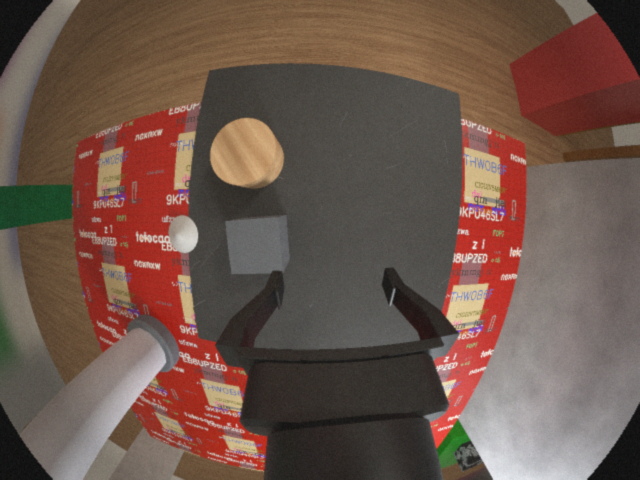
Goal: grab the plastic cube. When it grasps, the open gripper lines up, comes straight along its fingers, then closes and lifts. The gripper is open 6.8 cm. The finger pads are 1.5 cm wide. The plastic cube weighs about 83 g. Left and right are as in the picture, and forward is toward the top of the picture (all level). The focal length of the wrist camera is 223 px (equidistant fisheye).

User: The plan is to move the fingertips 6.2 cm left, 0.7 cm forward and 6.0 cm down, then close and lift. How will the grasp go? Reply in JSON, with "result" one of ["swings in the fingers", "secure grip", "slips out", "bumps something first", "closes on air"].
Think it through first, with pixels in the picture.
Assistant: Open fingertips: (230, 250) and (299, 249)
Their height above the table: 1.6 cm
Way in: clear.
The fingers overlap it by 3.3 cm from their tips.
Width at the pads: 4.5 cm
Once gripped, the pads press on it head-on.
Weight: about 83 g
Center of mass: (260, 242)
The pads can hold that.
Answer: {"result": "secure grip"}

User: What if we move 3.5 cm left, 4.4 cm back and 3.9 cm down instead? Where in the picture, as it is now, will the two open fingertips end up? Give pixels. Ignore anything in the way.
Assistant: (254, 309) and (328, 310)

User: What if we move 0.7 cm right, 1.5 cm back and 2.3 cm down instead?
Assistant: (297, 288) and (382, 285)

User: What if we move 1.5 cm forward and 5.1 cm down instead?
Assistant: (291, 244) and (367, 242)

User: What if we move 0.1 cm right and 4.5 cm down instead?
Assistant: (292, 262) and (369, 260)

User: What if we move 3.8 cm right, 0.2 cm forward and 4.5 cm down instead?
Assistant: (334, 260) and (407, 257)

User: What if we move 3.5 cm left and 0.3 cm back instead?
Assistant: (234, 282) and (331, 282)

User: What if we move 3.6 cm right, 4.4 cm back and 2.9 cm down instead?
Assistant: (332, 316) and (407, 310)
